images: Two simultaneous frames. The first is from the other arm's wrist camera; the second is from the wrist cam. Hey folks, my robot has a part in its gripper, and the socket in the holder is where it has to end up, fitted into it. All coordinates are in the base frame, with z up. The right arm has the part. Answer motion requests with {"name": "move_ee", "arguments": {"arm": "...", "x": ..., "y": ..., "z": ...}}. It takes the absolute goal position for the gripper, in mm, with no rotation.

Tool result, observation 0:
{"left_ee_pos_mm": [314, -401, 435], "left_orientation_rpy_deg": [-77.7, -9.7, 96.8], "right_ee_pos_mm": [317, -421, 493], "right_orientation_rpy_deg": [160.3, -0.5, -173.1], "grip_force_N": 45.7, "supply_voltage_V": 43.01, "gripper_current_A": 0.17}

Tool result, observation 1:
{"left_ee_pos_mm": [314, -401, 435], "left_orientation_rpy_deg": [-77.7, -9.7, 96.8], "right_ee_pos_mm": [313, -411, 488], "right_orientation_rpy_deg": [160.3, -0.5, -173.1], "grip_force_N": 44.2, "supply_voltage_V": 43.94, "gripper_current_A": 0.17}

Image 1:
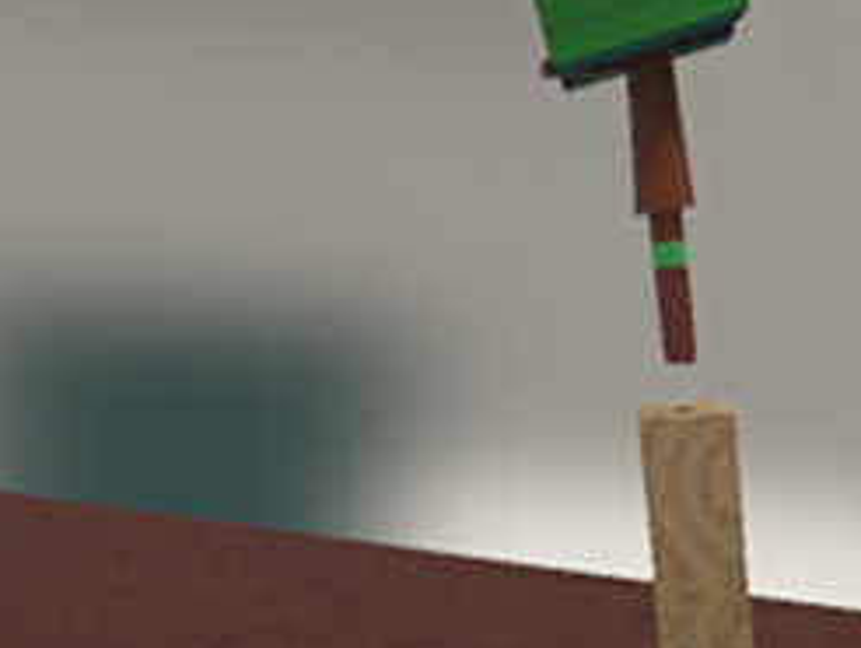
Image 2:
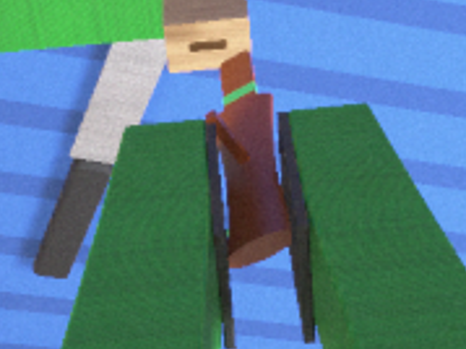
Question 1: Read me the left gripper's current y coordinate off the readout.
-401

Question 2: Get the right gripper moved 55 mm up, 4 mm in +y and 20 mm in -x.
{"name": "move_ee", "arguments": {"arm": "right", "x": 293, "y": -407, "z": 543}}
